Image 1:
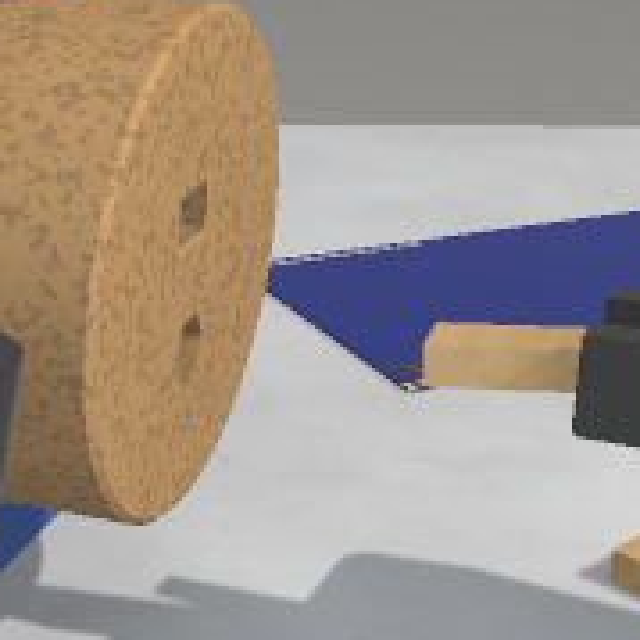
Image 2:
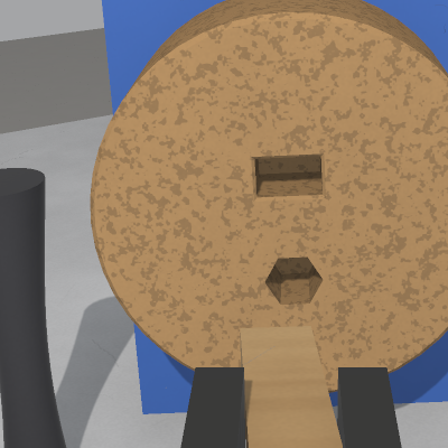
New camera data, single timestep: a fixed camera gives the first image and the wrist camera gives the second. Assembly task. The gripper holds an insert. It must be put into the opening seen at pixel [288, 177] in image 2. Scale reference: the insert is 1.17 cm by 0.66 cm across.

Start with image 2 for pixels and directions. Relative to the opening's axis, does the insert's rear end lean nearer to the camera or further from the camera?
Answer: Nearer
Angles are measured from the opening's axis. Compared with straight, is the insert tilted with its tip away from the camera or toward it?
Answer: It's tilted with its tip away from the camera.
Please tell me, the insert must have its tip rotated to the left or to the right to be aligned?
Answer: To the right.
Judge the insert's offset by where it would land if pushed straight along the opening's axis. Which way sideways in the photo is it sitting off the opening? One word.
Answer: left
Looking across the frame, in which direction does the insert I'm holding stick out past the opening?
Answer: To the left.
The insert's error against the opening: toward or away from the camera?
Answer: Away
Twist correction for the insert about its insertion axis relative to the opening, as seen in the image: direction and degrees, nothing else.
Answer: counterclockwise 3°
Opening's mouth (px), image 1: (195, 215)
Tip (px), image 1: (430, 354)
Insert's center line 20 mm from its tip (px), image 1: (558, 359)
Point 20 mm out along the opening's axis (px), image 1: (317, 235)
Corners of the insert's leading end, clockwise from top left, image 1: (436, 322), (437, 362), (423, 386), (423, 345)
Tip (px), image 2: (275, 346)
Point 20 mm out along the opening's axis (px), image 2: (288, 214)
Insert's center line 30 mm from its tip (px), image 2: (289, 433)
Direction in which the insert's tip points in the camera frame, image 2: [-0.08, -0.16, 0.98]
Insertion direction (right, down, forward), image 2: [0.00, -0.26, 0.96]
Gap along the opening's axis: 40 mm
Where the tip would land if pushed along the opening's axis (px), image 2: (278, 249)
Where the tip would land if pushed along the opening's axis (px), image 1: (185, 312)
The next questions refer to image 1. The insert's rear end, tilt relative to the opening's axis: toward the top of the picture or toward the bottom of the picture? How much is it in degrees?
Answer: Up, 7°
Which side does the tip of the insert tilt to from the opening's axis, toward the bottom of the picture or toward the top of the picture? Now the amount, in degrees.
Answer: Down, 7°
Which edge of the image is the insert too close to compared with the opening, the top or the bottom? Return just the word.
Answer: bottom
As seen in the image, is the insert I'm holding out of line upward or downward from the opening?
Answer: downward
